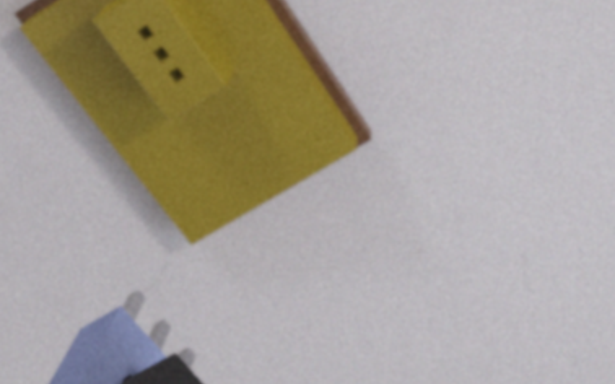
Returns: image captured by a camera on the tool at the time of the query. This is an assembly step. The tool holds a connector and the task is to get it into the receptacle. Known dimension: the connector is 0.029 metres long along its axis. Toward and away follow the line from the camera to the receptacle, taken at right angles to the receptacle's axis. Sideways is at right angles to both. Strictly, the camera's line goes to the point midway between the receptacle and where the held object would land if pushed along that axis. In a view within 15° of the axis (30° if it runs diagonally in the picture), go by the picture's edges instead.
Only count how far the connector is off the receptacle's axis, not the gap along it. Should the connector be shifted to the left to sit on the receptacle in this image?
Yes
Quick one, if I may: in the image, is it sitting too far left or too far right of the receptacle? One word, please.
right
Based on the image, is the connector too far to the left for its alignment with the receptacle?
No
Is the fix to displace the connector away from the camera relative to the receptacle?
No
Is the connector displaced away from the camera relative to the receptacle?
Yes
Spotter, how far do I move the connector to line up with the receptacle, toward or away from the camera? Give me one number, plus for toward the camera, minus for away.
+3 mm
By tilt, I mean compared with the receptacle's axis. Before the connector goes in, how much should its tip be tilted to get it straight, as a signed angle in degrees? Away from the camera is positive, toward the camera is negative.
+5°
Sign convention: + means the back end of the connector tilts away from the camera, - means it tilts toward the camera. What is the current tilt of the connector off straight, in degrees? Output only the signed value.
+5
